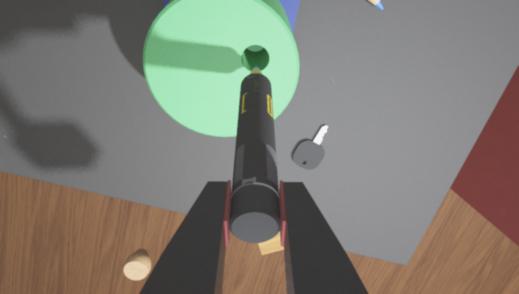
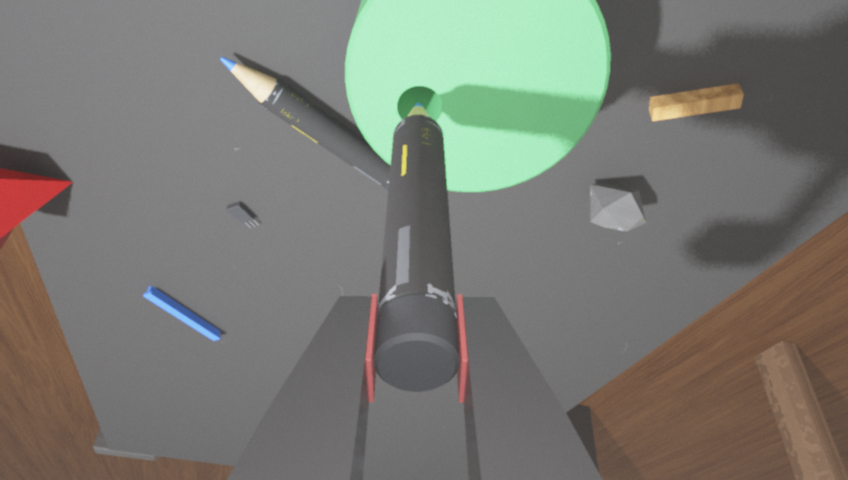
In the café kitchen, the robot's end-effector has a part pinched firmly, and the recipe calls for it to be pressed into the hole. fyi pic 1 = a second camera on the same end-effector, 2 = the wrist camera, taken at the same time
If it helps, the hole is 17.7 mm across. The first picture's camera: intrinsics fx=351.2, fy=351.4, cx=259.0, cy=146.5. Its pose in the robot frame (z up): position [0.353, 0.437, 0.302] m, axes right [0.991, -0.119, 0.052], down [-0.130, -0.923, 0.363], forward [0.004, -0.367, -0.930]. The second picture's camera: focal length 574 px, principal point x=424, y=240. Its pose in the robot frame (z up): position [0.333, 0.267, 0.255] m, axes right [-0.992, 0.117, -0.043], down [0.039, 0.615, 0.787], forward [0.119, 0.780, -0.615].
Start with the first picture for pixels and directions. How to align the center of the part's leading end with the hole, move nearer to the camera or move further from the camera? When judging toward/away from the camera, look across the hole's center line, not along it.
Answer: Nearer
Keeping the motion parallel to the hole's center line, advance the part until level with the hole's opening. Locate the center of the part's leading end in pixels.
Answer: x=256, y=63
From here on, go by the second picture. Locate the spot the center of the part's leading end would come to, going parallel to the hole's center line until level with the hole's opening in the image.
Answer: x=418, y=99
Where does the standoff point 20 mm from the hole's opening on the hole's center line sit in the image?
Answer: x=418, y=132
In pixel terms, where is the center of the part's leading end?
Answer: x=418, y=104
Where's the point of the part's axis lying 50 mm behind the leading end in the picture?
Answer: x=418, y=171
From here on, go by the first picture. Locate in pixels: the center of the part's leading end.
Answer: x=256, y=66
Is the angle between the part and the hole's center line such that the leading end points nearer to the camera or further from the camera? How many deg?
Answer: Nearer, 2°
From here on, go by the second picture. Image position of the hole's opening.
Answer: x=419, y=107
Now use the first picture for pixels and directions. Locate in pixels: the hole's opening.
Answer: x=255, y=58
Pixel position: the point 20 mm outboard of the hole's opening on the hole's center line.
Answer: x=255, y=71
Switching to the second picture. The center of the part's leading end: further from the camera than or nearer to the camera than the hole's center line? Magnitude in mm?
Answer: Nearer, 3.4 mm
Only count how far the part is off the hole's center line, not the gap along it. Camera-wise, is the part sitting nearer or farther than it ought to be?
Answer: nearer
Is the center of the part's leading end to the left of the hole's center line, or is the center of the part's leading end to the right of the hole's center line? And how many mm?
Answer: Left, 0.5 mm
